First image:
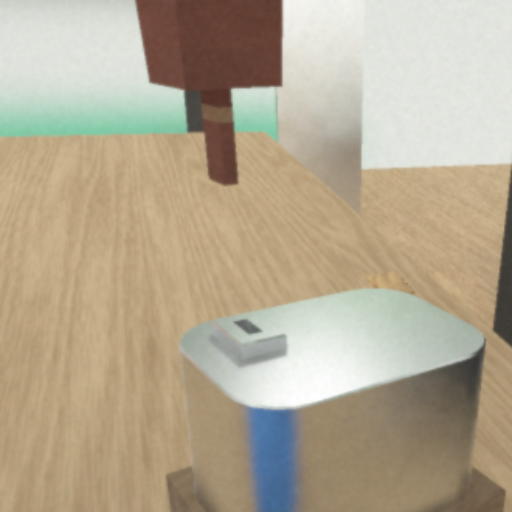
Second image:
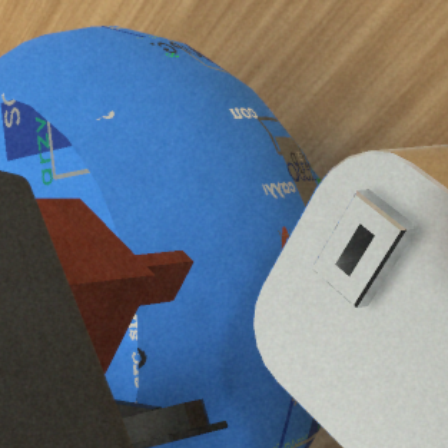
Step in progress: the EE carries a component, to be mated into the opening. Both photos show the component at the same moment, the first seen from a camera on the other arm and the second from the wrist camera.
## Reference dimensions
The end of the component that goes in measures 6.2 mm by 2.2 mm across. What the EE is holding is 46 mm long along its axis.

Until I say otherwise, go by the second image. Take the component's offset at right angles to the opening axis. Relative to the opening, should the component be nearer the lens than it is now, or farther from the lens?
Nearer
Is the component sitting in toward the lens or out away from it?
out
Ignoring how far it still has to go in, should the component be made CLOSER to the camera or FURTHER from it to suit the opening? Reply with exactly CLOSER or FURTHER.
CLOSER
